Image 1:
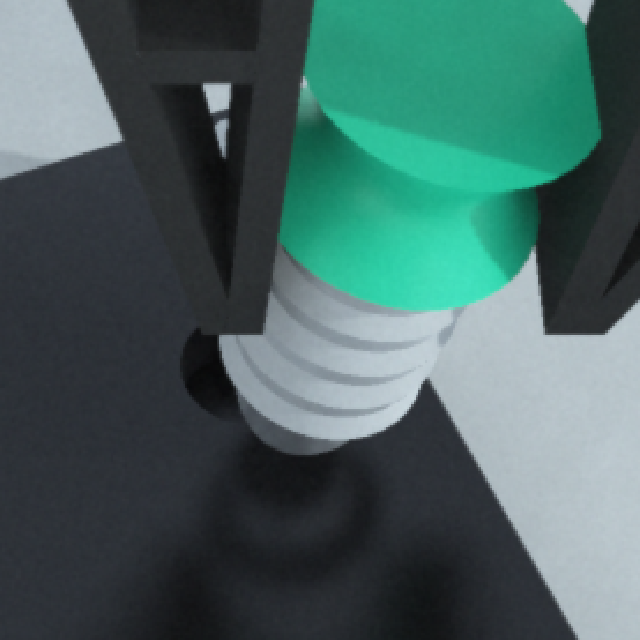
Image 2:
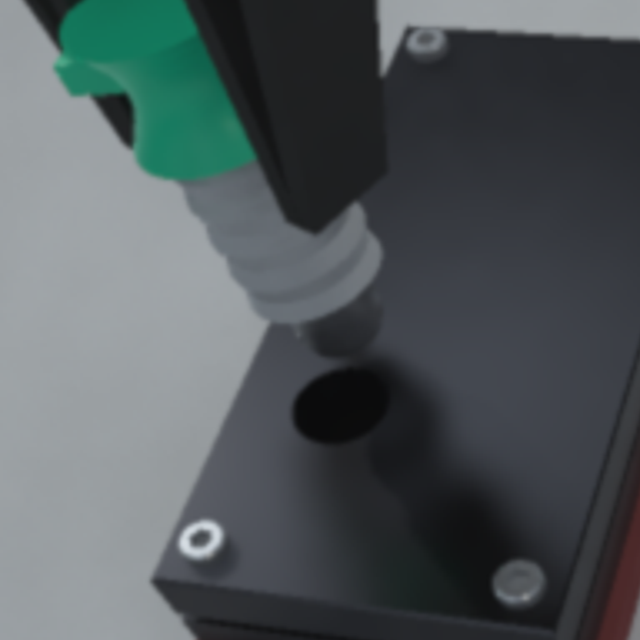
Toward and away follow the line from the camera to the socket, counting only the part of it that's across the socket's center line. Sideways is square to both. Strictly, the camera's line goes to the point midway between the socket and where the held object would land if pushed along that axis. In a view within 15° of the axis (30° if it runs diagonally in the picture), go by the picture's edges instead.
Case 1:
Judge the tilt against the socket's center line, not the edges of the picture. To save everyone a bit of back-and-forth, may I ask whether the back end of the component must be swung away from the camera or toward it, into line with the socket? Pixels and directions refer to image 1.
Toward
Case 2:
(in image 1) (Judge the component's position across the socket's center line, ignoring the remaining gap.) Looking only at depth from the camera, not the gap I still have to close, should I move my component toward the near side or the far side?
Toward the far side.
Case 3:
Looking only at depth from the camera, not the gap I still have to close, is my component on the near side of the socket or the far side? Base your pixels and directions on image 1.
It's on the near side.
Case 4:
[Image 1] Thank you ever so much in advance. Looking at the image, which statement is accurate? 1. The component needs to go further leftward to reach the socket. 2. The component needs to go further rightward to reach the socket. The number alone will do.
1
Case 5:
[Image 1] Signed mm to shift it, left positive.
4.5 mm
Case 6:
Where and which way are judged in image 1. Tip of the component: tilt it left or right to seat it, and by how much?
Right by 8.9°
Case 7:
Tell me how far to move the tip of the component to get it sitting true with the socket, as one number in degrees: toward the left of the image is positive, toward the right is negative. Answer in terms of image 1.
-8.9°
